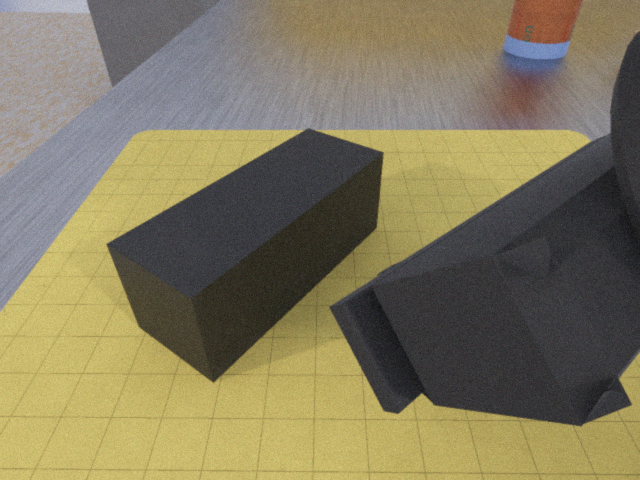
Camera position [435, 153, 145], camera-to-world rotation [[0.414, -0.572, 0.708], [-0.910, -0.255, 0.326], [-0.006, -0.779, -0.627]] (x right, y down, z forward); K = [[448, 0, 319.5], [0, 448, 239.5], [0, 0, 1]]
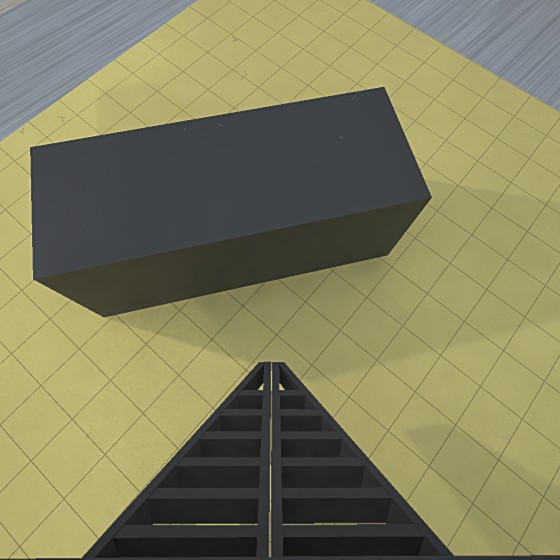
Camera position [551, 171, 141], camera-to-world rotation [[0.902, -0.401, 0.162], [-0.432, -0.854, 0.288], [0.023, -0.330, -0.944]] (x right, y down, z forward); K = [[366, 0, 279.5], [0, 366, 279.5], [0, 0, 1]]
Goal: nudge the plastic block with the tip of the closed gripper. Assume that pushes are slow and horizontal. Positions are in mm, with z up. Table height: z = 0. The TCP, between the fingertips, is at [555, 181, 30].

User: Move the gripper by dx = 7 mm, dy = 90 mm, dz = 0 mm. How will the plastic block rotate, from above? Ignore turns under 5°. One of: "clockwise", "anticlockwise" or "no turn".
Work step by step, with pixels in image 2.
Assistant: The push goes from [271, 370] to [185, 136].
In image 2, it goes mostly up.
The center of mass is at [235, 209]. Projected to the push's height, it's at [233, 198].
The push's line passes left of the center of mass.
Pushing up, left of the center of mass, turns it clockwise.
Answer: clockwise
